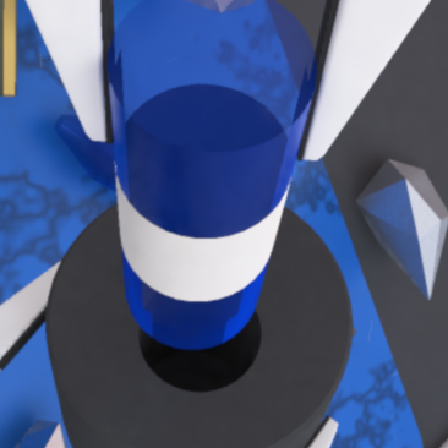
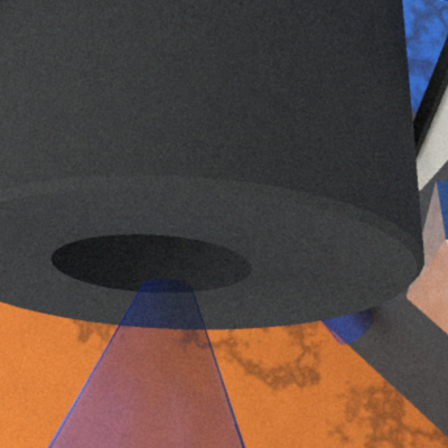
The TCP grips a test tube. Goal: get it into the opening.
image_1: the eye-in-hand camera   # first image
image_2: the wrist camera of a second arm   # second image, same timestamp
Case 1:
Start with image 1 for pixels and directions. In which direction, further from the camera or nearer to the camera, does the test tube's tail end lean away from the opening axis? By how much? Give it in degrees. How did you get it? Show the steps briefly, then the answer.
If it were straight, the test tube would be seen about 24° from end-on
It's seen about 19° from end-on
Its tail end leans 24 - 19 = 5° nearer to the camera, so its tip points further from the camera
Answer: nearer, 5°
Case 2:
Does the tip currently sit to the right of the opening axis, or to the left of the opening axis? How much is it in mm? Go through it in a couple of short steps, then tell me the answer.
Tip at x=189, y=324, opening at x=200, y=331
Gap along the axis ≈ 2.9 mm
Pushed straight in, it lands at x=188, y=329
Its miss has a component of 11.8 px to the left
Scale that way ≈ 4.67 px/mm
Offset = 11.8 / 4.67 = 2.5 mm
Answer: left, 2.5 mm
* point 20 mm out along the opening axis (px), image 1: x=205, y=290
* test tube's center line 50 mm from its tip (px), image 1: x=198, y=222
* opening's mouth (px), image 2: x=152, y=266
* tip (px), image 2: x=167, y=286
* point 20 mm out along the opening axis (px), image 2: x=141, y=427
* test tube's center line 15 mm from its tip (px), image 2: x=155, y=406
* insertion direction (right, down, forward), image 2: [0.02, -0.90, 0.44]
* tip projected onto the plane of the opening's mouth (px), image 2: x=169, y=264
